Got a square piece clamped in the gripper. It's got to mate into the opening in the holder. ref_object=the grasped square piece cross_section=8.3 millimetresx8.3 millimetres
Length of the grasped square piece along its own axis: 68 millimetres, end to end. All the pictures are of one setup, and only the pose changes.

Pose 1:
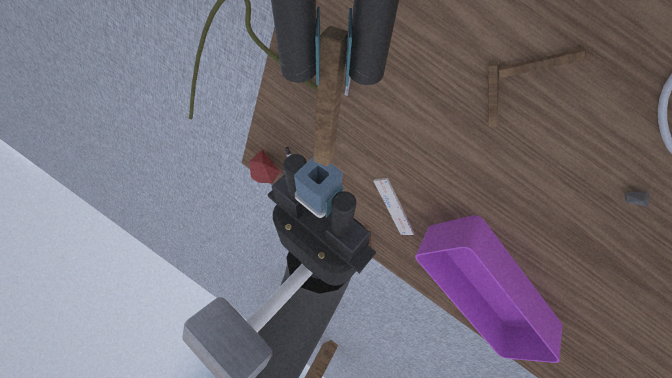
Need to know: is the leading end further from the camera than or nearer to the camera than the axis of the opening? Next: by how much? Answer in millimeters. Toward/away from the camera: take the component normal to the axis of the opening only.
3.1 mm nearer
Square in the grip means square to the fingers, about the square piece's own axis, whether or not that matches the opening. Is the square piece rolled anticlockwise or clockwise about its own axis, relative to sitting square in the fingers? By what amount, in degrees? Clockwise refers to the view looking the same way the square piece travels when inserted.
23.5 degrees clockwise
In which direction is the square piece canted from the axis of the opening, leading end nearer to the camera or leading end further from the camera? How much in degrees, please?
9.5 degrees nearer
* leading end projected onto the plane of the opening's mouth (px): [323, 179]
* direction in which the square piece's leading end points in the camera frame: [-0.09, 0.59, 0.80]

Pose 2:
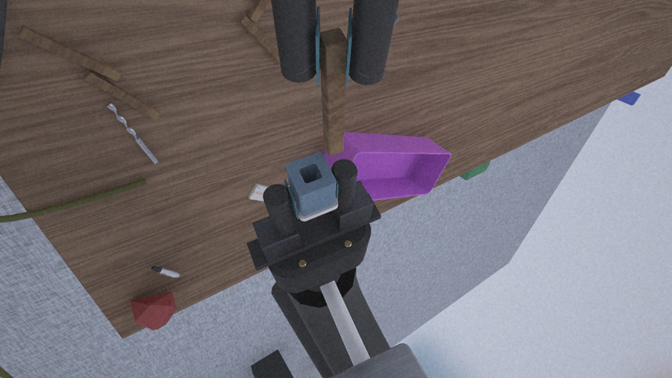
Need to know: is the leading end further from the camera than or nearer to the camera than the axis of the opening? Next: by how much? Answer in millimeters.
13.6 mm further
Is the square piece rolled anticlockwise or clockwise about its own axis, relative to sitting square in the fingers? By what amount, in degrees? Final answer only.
21.9 degrees anticlockwise
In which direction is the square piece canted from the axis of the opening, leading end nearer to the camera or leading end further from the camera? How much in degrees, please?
0.3 degrees further
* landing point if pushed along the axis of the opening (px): [333, 150]
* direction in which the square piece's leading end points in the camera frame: [0.00, 0.47, 0.88]

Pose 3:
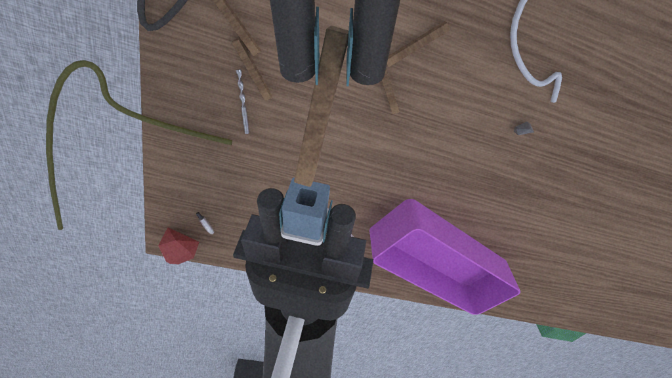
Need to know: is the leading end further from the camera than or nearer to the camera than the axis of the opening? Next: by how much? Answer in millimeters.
0.4 mm further
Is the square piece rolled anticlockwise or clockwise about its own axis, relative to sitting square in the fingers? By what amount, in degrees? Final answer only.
9.0 degrees clockwise
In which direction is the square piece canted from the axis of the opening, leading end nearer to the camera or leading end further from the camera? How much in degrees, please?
20.7 degrees nearer
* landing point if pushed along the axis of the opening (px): [303, 196]
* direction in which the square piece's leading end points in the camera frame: [-0.24, 0.80, 0.55]

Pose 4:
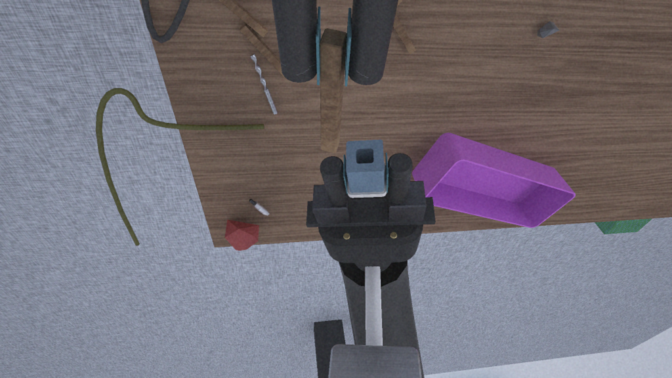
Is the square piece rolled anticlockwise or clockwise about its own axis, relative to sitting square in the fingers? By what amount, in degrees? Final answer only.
13.8 degrees clockwise
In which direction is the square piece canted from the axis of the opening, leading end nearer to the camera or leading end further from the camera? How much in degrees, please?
1.8 degrees further
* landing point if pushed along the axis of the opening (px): [333, 158]
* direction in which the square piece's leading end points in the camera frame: [-0.03, 0.45, 0.89]
